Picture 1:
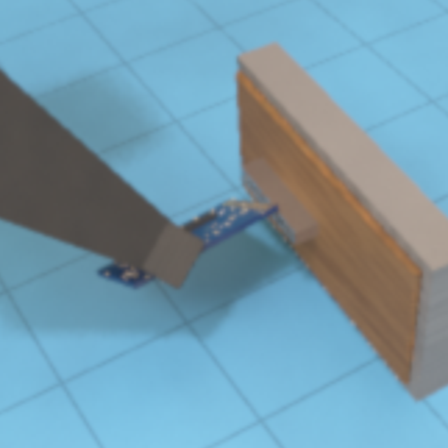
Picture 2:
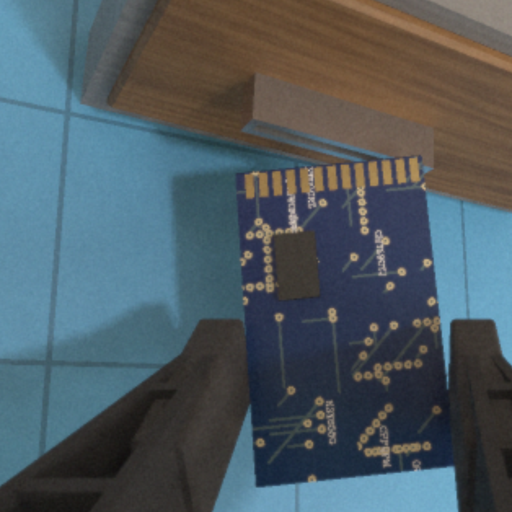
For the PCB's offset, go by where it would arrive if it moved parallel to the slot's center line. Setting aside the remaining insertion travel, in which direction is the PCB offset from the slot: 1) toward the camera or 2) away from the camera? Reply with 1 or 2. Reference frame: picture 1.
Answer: 2
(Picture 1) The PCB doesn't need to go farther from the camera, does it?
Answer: No, it doesn't.
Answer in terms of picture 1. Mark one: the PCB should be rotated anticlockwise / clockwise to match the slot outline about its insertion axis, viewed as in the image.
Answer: clockwise
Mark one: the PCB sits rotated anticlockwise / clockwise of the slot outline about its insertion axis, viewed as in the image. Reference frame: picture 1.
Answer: anticlockwise
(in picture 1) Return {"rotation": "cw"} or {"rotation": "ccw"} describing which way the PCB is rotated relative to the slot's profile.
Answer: {"rotation": "ccw"}
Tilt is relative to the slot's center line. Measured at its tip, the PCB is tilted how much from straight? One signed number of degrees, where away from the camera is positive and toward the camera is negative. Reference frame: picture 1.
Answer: +5°
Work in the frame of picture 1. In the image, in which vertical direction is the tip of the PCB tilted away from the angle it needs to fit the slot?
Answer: Up
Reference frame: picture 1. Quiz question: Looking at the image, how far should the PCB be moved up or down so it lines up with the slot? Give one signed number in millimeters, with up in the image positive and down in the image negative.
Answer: -2 mm
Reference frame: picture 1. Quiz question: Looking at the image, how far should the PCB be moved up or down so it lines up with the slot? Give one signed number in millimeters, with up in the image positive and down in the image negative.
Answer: -2 mm
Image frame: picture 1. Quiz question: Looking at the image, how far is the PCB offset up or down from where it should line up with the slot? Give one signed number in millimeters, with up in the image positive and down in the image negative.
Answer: +2 mm
